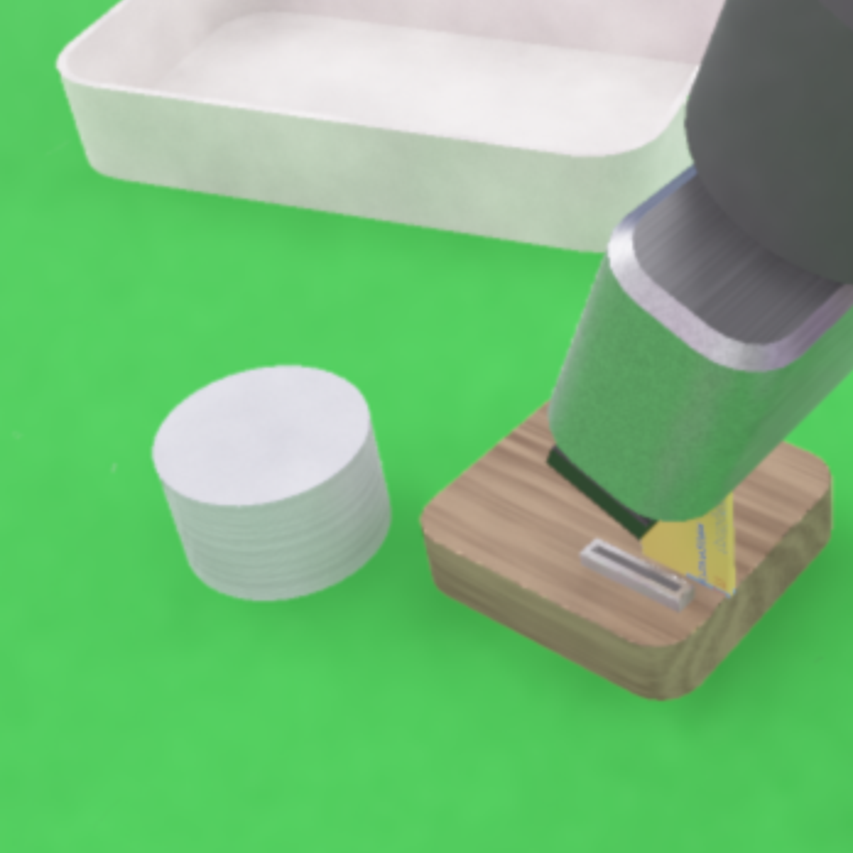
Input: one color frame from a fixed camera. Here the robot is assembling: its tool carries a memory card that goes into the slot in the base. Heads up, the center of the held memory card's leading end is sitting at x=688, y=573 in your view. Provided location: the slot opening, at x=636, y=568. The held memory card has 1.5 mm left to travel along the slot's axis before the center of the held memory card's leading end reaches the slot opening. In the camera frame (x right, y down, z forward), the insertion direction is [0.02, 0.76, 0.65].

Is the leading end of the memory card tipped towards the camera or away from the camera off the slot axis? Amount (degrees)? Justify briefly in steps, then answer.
If it were straight, the memory card would be seen about 44° from end-on
It's seen about 44° from end-on
Its back end leans 44 - 44 = 0°
Answer: 0 degrees
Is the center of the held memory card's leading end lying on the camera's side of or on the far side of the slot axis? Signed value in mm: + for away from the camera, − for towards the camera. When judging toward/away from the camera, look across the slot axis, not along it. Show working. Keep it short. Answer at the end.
Leading end at x=688, y=573, slot at x=636, y=568
Gap along the axis ≈ 1.5 mm
Pushed straight in, it lands at x=688, y=578
Its miss has a component of 15.1 px towards the camera
Scale that way ≈ 3.21 px/mm
Offset = 15.1 / 3.21 = 4.7 mm
Answer: -4.7
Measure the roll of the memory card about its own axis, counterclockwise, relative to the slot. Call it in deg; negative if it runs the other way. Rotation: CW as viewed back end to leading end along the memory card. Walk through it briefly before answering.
Across its leading end, its midline runs from x=645, y=551 to x=732, y=595
Matched to the slot, that would run from x=645, y=551 to x=732, y=595
So it's rolled about 0°
Answer: 0
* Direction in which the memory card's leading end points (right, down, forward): [0.00, 0.75, 0.66]
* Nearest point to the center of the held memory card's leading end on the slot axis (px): x=635, y=563
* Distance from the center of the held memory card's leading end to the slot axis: 12.3 mm
